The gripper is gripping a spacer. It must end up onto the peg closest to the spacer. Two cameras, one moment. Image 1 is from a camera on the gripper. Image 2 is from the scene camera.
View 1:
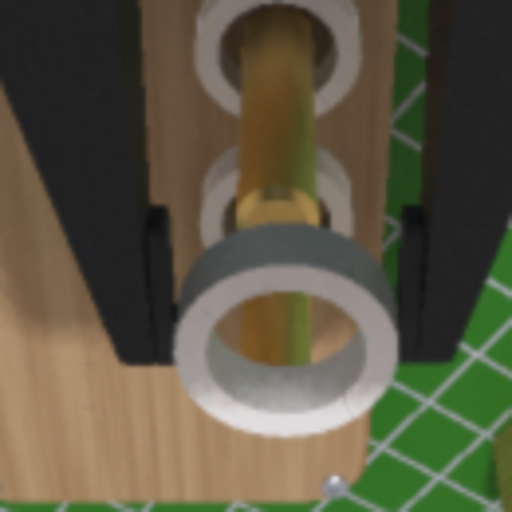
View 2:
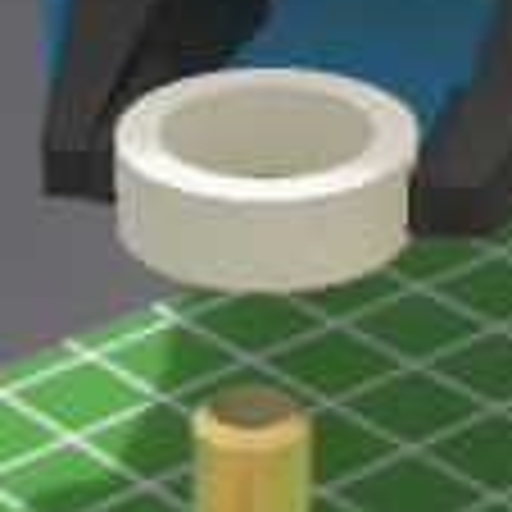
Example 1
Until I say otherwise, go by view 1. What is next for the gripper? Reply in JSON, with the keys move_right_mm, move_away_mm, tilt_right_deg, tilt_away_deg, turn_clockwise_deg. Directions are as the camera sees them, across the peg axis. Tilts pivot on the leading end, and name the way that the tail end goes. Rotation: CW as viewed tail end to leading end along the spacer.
{"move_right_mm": -0.9, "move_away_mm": 0.3, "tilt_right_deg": 0, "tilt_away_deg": 0, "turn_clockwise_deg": 0}
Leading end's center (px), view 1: x=285, y=308
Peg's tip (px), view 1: x=277, y=225
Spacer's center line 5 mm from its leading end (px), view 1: x=286, y=339
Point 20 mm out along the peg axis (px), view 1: x=276, y=340
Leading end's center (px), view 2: x=265, y=224
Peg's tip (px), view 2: x=251, y=406
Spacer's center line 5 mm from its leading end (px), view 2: x=265, y=161
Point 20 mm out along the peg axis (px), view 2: x=252, y=164
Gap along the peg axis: 0.0152 m
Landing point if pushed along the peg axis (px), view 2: x=263, y=405
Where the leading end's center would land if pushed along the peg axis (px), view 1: x=285, y=223
